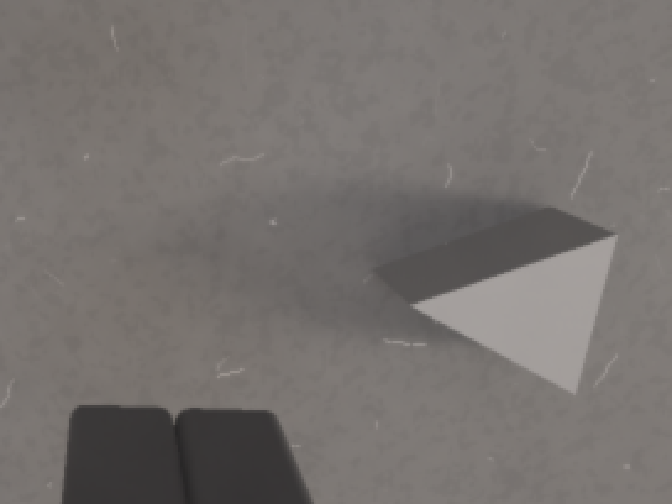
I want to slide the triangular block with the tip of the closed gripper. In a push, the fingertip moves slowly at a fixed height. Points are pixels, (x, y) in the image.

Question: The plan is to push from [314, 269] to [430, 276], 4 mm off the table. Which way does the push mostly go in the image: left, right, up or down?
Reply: right

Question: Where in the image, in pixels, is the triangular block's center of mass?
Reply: [504, 293]

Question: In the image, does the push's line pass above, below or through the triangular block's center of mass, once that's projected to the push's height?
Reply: Through it

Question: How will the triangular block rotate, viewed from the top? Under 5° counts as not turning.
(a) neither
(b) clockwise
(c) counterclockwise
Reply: a
